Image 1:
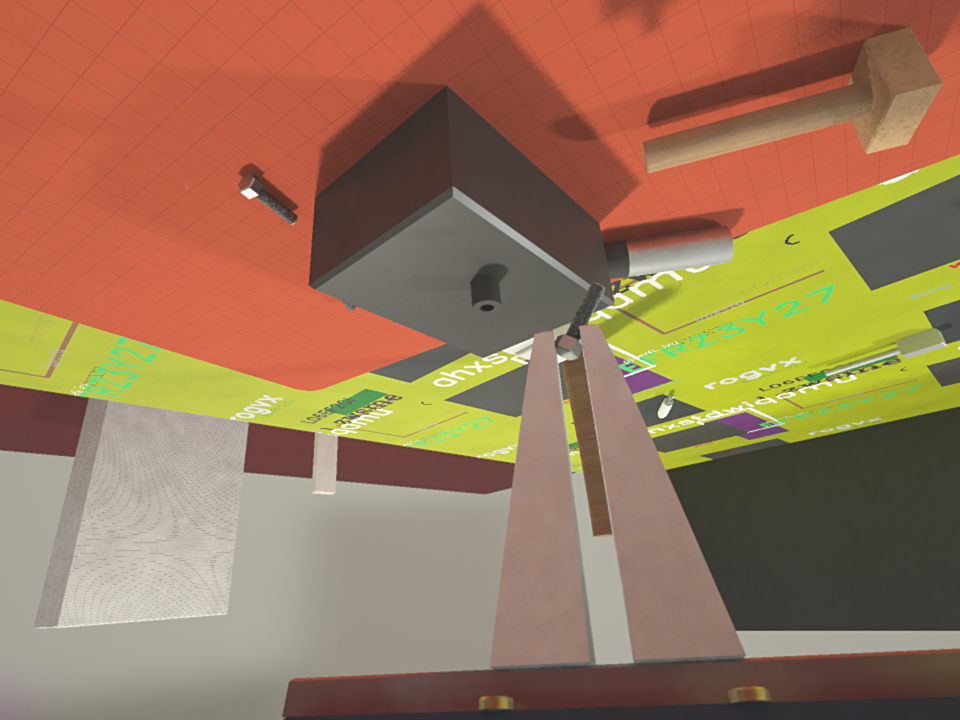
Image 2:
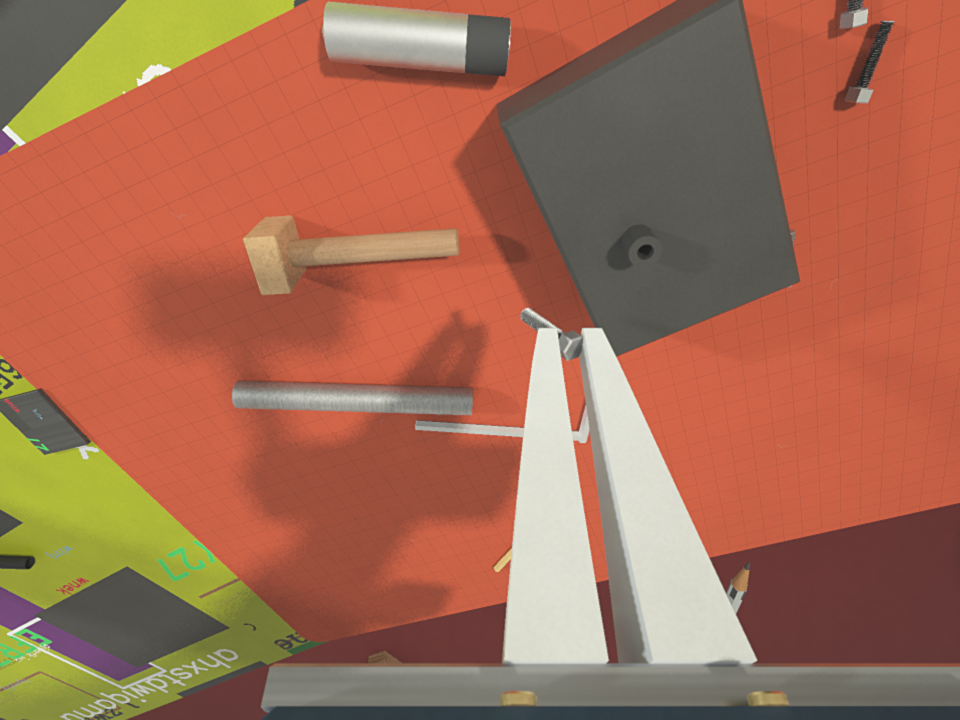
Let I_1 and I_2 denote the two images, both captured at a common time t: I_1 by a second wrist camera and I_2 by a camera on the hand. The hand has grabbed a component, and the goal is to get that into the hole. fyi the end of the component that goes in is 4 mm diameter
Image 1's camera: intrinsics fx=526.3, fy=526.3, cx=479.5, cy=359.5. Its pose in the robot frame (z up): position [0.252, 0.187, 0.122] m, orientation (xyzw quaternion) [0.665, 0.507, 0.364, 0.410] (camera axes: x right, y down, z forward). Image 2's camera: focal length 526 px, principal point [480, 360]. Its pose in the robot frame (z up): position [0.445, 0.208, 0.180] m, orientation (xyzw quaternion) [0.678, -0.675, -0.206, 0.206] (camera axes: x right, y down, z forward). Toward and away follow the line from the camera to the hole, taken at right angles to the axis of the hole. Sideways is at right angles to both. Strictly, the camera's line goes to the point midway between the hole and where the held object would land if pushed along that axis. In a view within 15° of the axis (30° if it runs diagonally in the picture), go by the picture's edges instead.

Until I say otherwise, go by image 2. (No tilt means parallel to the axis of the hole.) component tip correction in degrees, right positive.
29
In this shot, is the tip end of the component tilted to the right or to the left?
It's tilted to the left.
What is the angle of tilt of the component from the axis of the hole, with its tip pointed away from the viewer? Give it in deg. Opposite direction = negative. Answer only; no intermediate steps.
-16
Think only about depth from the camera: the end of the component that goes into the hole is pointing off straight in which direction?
Toward the camera
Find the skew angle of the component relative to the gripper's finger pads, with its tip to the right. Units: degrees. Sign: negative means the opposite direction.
-32
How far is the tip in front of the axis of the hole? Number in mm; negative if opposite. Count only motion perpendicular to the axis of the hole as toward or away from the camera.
-0.1
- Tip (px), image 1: [598, 286]
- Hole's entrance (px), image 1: [486, 308]
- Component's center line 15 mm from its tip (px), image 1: [573, 335]
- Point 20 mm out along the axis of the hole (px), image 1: [492, 369]
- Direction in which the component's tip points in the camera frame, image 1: [0.47, -0.85, 0.25]
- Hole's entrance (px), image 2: [645, 252]
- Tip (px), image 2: [525, 314]
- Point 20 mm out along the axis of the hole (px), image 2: [667, 284]
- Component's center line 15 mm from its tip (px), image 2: [560, 339]
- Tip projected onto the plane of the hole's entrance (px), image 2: [523, 301]
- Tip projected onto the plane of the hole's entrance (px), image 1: [593, 261]
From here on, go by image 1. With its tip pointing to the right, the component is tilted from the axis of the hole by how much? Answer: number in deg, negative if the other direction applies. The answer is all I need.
+32
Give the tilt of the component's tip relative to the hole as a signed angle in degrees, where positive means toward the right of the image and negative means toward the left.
+32°
